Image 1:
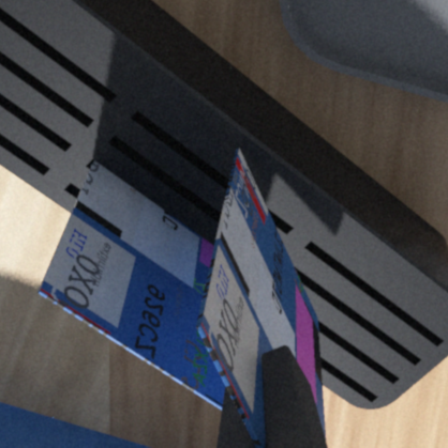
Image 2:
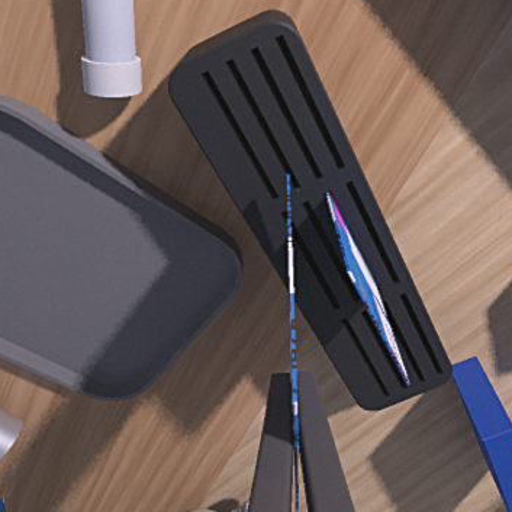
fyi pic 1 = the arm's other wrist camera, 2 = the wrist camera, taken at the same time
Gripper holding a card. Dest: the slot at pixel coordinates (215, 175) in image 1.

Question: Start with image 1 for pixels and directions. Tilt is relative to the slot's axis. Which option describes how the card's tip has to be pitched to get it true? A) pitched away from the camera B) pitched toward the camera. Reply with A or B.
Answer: B
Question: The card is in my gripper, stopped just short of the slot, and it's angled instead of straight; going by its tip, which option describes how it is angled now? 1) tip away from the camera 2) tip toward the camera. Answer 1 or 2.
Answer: 1
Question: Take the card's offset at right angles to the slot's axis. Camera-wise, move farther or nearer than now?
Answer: Nearer
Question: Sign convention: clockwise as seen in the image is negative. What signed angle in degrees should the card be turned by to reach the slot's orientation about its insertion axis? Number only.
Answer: 24
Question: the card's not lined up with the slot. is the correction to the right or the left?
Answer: to the left
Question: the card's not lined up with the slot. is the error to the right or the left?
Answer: to the right
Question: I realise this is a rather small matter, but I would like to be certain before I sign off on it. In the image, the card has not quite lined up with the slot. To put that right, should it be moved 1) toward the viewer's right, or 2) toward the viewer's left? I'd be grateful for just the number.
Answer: 2
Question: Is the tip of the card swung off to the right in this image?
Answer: Yes.
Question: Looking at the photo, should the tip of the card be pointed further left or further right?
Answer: It should be pointed further left.
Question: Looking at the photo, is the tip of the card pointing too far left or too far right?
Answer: It's pointing too far right.
